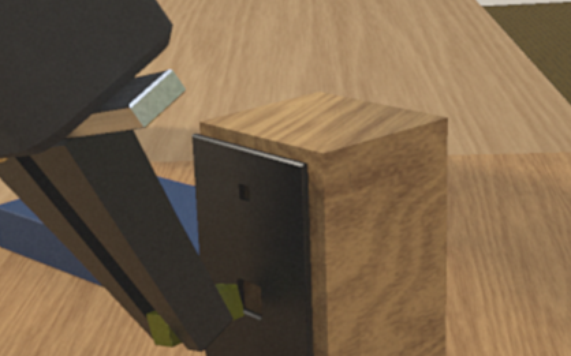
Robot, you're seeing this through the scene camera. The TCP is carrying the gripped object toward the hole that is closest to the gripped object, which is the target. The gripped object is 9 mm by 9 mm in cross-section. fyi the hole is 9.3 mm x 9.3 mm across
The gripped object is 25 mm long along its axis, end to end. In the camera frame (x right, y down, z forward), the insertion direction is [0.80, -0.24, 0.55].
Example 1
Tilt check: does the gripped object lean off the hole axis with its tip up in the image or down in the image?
up
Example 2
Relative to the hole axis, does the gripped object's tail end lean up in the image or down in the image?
down
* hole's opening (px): [249, 298]
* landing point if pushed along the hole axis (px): [248, 293]
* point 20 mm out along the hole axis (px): [192, 319]
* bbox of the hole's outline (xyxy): [238, 278, 261, 318]
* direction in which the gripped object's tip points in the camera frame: [0.79, -0.30, 0.53]
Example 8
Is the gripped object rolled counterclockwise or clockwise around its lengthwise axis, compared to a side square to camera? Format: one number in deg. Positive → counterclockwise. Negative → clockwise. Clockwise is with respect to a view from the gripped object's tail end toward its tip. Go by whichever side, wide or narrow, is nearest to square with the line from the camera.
-16
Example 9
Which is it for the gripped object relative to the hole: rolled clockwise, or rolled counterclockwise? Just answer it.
counterclockwise
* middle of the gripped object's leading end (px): [231, 299]
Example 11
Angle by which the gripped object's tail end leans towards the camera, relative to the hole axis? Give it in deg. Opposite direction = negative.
-1
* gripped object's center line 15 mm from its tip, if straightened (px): [188, 314]
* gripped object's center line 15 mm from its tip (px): [188, 317]
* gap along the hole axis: 6.1 mm
